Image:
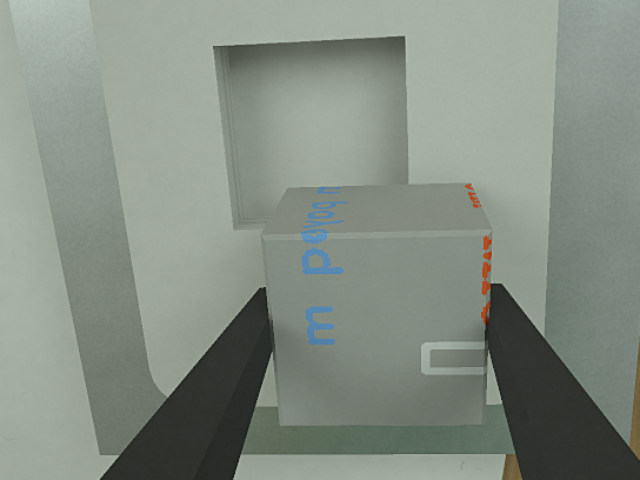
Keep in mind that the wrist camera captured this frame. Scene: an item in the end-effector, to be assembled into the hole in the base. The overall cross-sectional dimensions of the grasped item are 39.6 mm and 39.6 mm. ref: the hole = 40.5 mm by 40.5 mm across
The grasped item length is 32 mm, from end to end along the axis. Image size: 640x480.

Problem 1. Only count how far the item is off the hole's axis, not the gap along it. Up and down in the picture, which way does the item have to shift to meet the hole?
Up
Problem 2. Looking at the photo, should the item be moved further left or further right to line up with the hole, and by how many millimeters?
Further left, 14.8 mm
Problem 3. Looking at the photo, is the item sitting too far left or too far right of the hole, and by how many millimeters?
Too far right, 14.8 mm
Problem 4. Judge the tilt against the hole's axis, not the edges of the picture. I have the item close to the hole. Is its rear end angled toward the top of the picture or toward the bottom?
Bottom
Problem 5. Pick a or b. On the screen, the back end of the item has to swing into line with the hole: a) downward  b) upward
b
